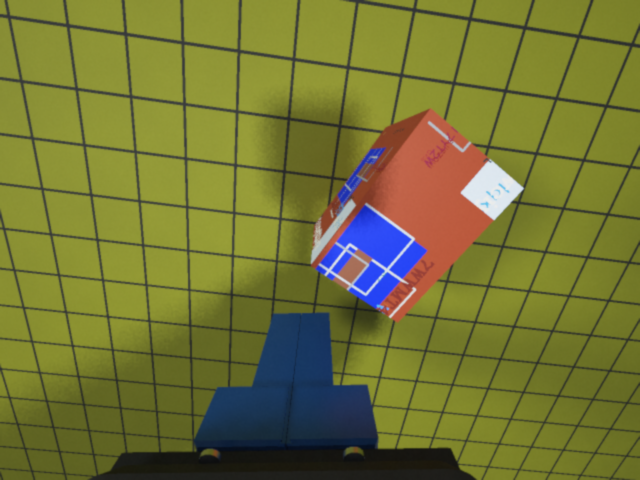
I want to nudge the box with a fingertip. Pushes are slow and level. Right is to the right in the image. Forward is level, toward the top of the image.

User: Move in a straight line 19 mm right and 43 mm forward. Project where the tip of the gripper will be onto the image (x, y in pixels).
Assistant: (342, 243)

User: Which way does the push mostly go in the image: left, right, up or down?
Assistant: up

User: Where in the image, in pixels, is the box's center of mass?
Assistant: (390, 212)

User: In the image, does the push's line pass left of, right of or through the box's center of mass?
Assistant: Left of it

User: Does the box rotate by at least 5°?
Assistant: Yes

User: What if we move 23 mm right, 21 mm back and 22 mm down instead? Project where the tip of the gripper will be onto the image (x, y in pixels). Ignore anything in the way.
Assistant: (343, 332)

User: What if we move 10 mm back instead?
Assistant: (302, 343)

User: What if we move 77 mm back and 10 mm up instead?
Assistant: (303, 458)
